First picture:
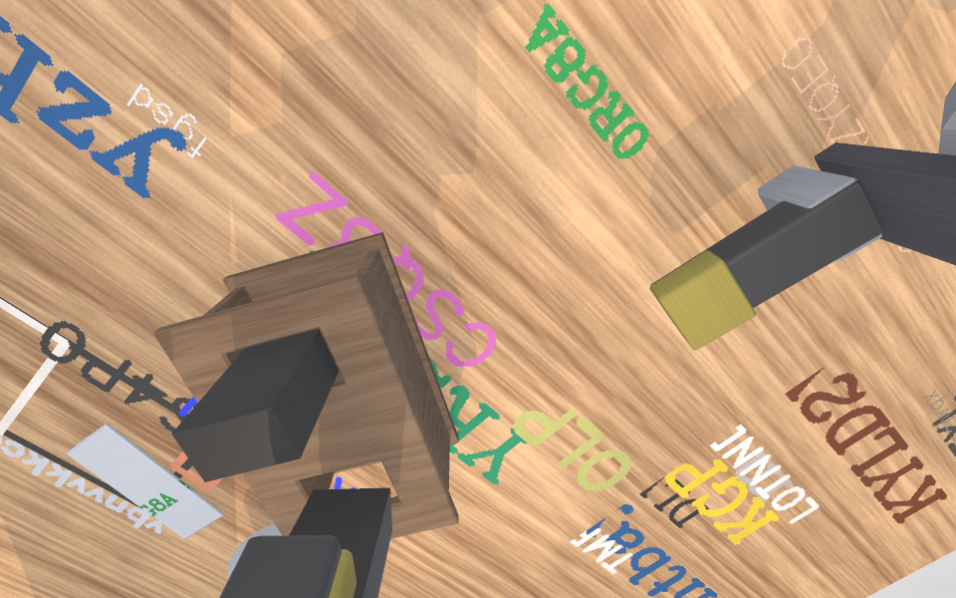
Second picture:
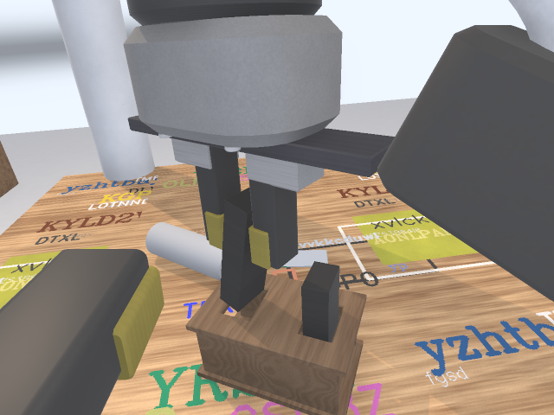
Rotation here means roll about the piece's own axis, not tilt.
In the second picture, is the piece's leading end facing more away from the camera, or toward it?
away
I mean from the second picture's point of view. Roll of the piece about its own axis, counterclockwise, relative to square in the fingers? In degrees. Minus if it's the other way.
0
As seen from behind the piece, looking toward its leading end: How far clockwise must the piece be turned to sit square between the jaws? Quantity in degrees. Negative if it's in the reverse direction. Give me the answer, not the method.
0
